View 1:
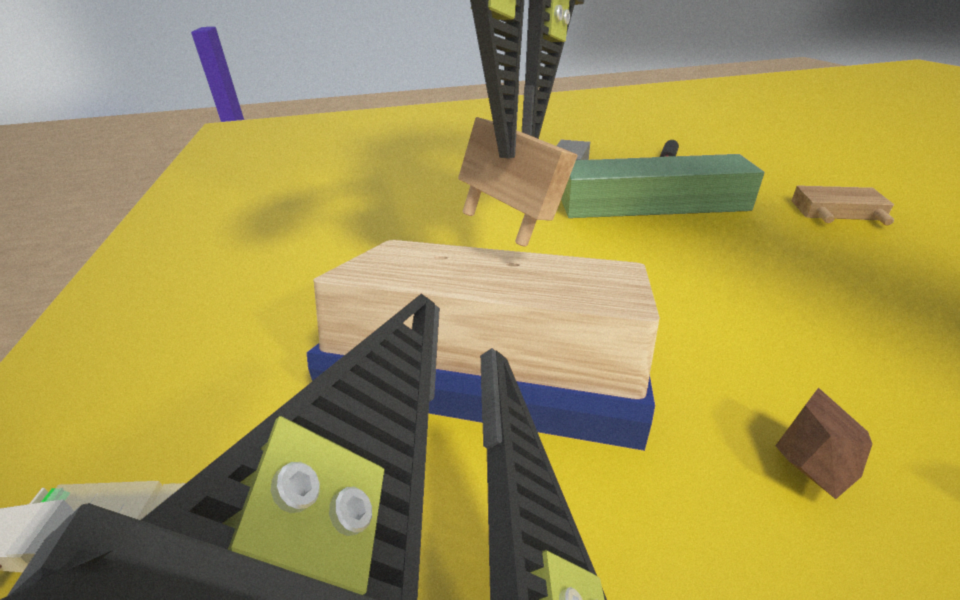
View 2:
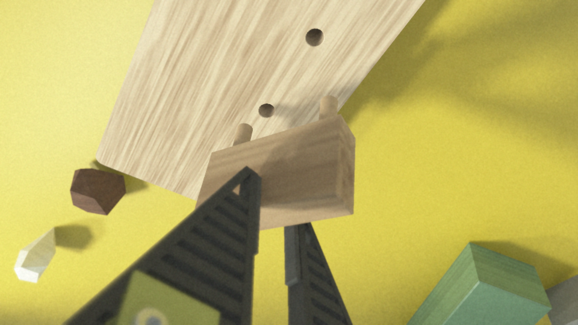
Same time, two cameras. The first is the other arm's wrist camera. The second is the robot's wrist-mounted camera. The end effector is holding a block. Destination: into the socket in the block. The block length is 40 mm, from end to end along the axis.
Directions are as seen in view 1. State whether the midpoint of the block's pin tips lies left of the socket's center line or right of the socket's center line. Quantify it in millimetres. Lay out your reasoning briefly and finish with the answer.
Leading end at [493, 228], socket at [476, 260]
Gap along the axis ≈ 14.4 mm
Pushed straight in, it lands at [491, 261]
Its miss has a component of 15.6 px right
Scale that way ≈ 2.29 px/mm
Offset = 15.6 / 2.29 = 6.8 mm
So: Right, 6.8 mm
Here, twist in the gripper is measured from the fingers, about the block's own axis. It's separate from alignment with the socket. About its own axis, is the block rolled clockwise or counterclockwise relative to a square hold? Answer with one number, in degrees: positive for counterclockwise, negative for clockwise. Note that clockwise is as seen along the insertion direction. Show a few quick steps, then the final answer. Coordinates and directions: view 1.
Across its leading end, its midline runs from [464, 212] to [525, 247]
Square in the fingers, that would run from [457, 212] to [531, 246]
So it's rolled about 15° clockwise
So: -15
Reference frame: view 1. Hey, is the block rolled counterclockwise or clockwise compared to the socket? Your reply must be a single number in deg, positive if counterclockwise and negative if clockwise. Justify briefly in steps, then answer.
Across its leading end, its midline runs from [464, 212] to [525, 247]
Matched to the socket, that would run from [453, 213] to [534, 244]
So it's rolled about 30° clockwise
So: -30
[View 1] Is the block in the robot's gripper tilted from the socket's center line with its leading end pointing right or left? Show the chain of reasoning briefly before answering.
Leading end at [493, 228]
30 mm back along its center line: [516, 159]
If it were straight, that would be at [496, 155]
The difference has a component of 19.8 px right
At about 2.48 px/mm, that's 19.8 / 2.48 = 8.0 mm
Its back end leans asin(8.0 / 30) = 15° that way, so its leading end points left
So: Left
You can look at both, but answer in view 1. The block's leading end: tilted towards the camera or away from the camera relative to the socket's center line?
Away
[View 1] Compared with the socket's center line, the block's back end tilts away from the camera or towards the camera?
Towards
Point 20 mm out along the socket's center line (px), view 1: [477, 215]
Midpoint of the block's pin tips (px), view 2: [285, 114]
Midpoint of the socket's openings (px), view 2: [289, 76]
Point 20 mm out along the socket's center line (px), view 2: [291, 106]
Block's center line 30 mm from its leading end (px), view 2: [272, 189]
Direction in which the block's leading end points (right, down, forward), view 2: [0.12, -0.79, 0.60]
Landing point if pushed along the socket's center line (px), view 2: [284, 93]
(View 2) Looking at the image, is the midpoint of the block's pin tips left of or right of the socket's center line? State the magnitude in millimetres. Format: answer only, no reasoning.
Left, 2.0 mm
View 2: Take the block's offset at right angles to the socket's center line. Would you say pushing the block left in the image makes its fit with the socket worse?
Yes
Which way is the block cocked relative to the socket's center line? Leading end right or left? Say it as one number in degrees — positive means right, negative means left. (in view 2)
9
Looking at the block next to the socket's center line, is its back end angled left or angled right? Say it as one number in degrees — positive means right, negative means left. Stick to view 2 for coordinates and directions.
-9
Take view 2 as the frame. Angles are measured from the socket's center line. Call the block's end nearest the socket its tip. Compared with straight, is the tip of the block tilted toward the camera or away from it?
The tip is tilted 13° toward the camera.
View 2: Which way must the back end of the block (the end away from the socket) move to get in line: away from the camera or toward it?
Toward it
